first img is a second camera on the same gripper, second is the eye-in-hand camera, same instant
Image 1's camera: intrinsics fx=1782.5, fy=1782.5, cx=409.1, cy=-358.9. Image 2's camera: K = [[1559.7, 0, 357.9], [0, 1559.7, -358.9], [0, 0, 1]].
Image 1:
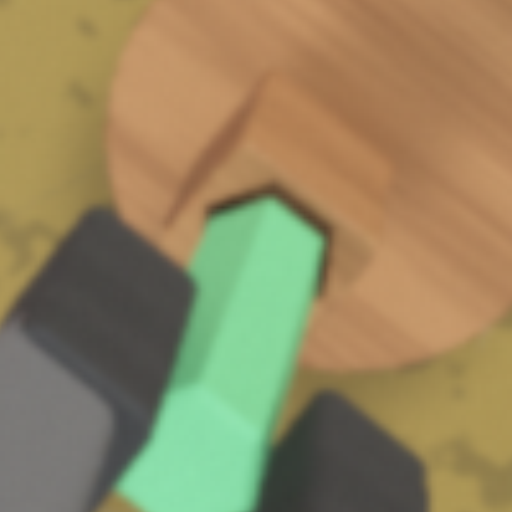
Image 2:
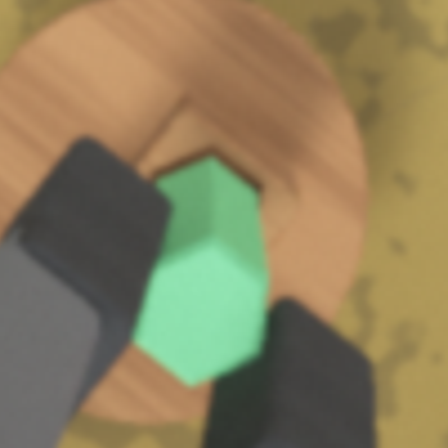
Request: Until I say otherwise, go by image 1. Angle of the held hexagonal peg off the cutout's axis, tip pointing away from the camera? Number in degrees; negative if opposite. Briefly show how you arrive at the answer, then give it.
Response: If it were straight, the held hexagonal peg would be seen about 28° from end-on
It's seen about 26° from end-on
Its back end leans 28 - 26 = 2° nearer to the camera, so its tip points further from the camera
=> 2
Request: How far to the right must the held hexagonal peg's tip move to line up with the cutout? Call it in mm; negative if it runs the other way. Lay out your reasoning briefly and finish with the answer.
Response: Tip at [262, 258], cutout at [265, 251]
Gap along the axis ≈ 1.6 mm
Pushed straight in, it lands at [265, 250]
Its miss has a component of 0.3 px to the left
Scale that way ≈ 10.79 px/mm
Offset = 0.3 / 10.79 = 0.0 mm
=> 0.0
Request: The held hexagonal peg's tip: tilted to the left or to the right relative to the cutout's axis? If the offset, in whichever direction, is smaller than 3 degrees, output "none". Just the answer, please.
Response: none
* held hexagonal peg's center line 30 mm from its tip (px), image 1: [198, 432]
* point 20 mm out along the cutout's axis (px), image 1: [228, 365]
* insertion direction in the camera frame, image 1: [0.07, -0.13, 0.99]
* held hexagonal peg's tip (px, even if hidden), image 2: [202, 215]
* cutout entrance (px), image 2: [202, 211]
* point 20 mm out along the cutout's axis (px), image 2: [200, 252]
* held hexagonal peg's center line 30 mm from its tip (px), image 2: [202, 297]
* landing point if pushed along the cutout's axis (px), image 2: [202, 212]
